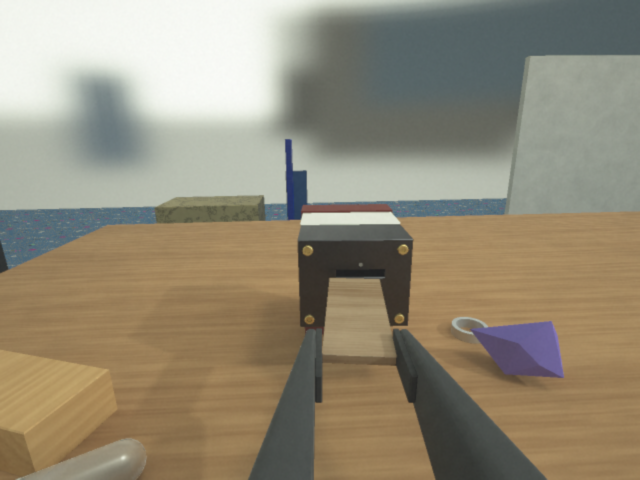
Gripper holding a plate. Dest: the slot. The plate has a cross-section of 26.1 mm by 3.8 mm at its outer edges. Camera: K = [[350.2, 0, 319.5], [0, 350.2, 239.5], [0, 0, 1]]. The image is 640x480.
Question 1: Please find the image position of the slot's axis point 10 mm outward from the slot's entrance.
[362, 281]
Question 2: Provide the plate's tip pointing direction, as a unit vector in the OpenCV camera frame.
[0.07, -0.31, 0.95]
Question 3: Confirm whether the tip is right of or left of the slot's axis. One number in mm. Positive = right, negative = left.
-4.2
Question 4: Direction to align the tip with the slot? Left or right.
right
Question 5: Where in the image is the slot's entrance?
[360, 273]
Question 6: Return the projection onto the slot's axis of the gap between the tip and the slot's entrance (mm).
8.1 mm
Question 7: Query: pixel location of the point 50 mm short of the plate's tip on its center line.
[357, 335]
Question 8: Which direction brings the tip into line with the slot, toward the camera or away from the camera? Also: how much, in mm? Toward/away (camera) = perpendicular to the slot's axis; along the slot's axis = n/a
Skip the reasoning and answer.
0.0 mm
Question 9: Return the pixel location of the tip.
[354, 281]
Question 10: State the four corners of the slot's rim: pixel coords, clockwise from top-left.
[336, 270], [385, 269], [384, 277], [336, 277]
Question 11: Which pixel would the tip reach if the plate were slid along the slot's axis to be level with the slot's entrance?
[353, 275]
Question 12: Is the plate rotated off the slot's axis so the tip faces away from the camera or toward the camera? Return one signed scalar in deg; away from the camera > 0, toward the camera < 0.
-1
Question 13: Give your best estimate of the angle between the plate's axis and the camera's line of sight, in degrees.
25°
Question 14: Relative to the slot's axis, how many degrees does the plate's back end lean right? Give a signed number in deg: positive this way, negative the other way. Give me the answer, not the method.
-4
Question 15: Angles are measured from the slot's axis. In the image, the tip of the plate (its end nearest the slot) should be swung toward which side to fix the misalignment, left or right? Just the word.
left
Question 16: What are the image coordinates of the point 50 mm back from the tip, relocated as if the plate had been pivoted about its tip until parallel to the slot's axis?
[365, 332]
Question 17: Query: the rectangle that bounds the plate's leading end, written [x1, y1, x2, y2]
[329, 277, 379, 285]
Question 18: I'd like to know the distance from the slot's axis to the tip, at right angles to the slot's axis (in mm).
4.2 mm
